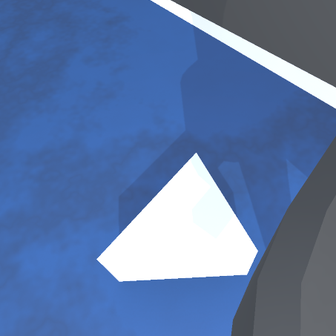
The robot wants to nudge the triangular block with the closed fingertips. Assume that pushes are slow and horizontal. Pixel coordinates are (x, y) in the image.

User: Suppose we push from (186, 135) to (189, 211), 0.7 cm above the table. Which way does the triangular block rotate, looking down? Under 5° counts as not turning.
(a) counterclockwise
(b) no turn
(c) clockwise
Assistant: c
